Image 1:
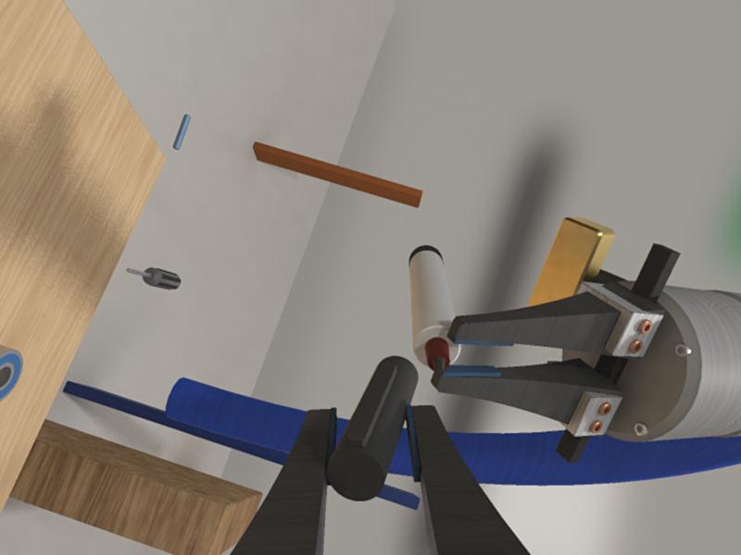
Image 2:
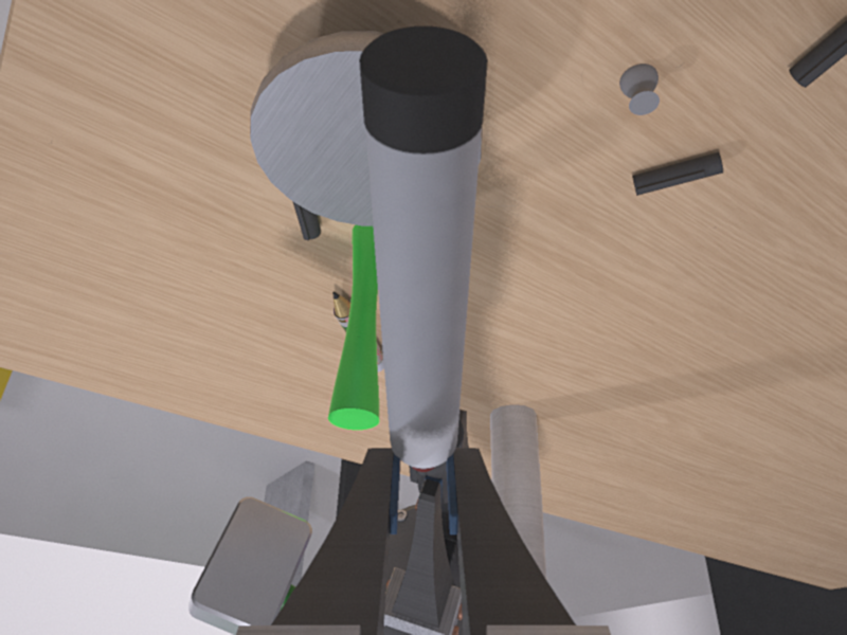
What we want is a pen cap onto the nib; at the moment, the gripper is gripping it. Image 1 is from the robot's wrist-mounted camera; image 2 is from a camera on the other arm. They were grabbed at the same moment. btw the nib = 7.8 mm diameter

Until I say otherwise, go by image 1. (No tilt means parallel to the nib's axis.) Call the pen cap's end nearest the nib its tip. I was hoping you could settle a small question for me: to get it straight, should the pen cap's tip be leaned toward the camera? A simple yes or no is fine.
Yes
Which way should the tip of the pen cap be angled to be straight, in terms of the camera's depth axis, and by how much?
Toward the camera, 3°
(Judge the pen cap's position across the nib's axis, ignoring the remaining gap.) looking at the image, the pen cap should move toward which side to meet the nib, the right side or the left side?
the right side
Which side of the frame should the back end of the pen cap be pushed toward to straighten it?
Right
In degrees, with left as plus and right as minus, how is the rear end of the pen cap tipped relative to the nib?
+10°
